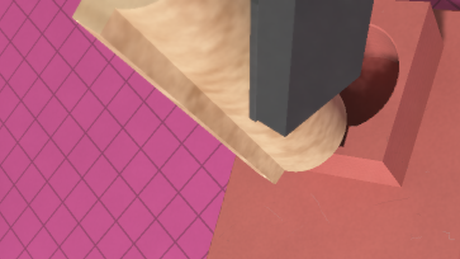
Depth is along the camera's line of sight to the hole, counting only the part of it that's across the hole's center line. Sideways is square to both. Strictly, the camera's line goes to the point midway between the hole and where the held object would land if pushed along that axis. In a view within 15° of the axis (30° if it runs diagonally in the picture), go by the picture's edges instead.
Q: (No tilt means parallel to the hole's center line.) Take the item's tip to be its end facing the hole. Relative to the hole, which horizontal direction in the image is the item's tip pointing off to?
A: Left

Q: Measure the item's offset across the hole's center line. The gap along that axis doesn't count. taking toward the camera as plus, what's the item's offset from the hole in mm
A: +2.9 mm

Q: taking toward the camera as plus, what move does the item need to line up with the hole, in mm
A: -2.9 mm

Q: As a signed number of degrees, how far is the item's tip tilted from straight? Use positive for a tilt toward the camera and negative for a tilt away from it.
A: -3.4°

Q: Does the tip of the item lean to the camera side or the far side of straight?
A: It leans to the far side, by 3.4°.

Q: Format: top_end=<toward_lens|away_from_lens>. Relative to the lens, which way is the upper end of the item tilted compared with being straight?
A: top_end=toward_lens

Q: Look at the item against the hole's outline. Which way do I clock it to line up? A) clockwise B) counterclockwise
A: B

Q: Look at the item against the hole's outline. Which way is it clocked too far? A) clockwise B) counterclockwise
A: A

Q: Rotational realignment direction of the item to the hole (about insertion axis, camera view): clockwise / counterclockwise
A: counterclockwise

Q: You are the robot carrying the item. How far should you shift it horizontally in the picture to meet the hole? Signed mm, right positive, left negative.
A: +11.5 mm

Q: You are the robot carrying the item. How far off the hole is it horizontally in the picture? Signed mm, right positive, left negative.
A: -11.5 mm
